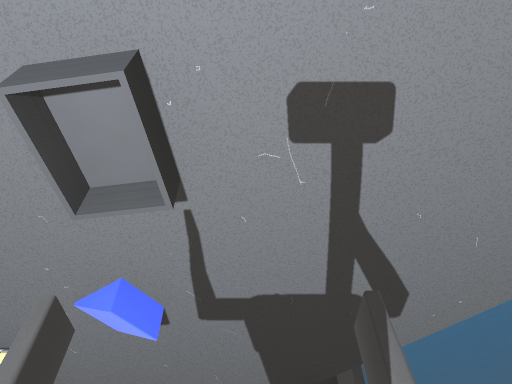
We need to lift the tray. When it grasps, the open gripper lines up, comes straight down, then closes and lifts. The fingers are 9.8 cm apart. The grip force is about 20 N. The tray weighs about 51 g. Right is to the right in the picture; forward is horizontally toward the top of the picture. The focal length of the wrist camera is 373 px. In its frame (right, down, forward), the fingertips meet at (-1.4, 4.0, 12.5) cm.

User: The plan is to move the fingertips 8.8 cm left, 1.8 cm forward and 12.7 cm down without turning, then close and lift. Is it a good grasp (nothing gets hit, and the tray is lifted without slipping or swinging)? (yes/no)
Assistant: yes

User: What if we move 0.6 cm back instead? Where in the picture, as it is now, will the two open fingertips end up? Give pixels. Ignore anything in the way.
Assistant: (71, 324) and (355, 320)

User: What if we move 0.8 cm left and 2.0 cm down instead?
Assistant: (63, 268) and (324, 265)

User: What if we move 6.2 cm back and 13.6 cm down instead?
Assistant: (165, 198) and (300, 197)

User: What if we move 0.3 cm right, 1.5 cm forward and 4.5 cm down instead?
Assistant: (105, 194) and (347, 192)

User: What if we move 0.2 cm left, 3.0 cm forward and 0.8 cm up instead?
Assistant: (12, 276) and (379, 271)

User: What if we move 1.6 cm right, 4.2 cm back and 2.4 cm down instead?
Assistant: (150, 320) and (365, 317)
